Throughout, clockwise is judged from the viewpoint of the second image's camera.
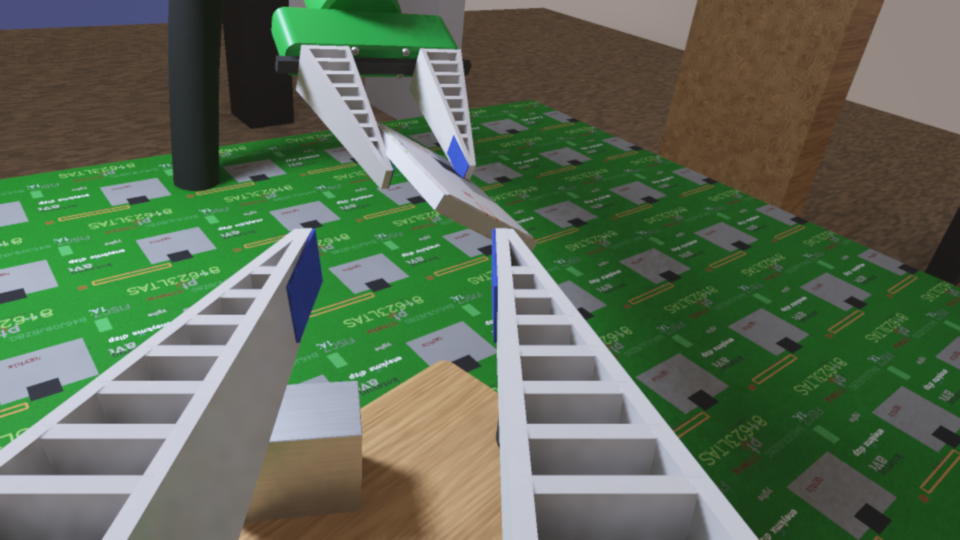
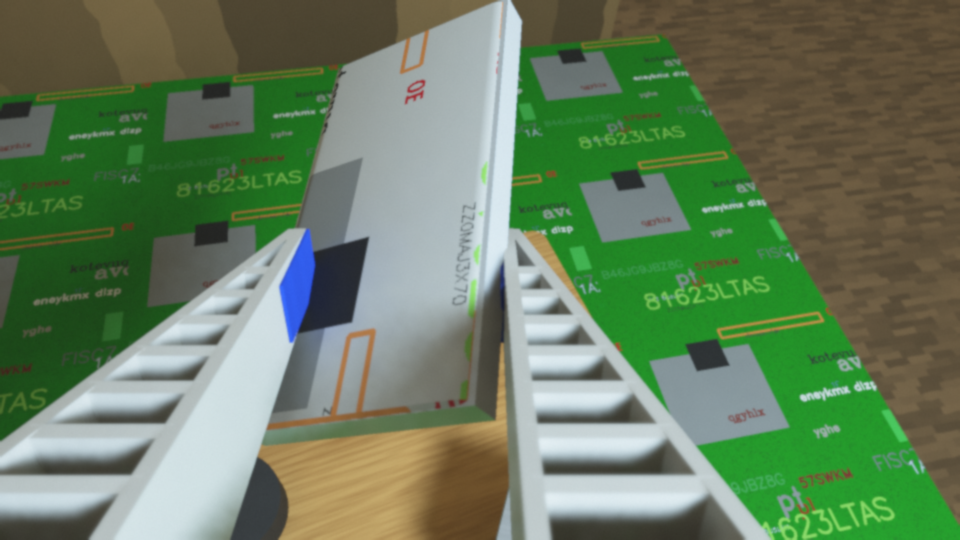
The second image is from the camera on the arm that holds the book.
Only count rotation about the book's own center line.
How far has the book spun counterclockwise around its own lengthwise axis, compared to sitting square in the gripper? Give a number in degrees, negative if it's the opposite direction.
28
